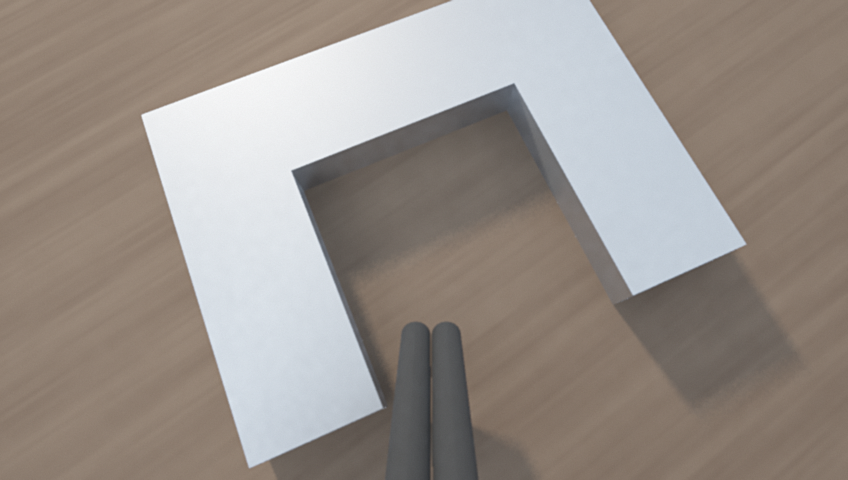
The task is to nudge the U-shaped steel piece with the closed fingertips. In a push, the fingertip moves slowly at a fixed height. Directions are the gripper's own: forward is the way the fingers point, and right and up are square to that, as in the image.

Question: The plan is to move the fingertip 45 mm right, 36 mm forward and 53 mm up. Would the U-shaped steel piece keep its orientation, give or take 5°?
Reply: No
